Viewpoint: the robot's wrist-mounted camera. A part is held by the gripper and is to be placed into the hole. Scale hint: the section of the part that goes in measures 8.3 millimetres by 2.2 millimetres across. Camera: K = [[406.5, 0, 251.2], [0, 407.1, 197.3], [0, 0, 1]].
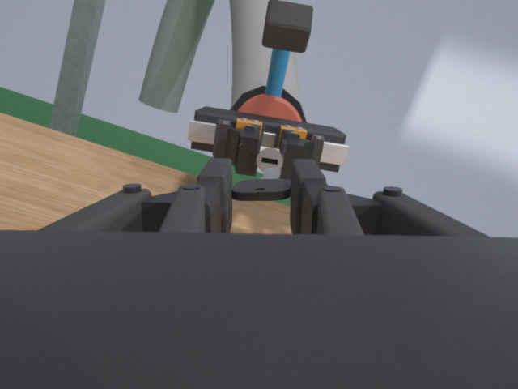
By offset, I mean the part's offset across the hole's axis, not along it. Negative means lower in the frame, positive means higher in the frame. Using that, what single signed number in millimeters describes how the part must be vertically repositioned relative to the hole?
-1.2 mm
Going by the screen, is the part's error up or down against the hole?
The error is up on the screen.
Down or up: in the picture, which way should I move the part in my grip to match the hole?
down
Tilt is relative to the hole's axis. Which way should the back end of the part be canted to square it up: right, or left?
It should be canted right.
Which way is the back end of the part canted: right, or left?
It's canted left.
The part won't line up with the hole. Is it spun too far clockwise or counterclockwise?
It's spun 12° too far counterclockwise.
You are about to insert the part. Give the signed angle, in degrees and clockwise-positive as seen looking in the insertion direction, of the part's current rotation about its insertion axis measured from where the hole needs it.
-12°
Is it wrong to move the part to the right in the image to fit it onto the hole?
Yes
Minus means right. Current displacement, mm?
-0.9 mm
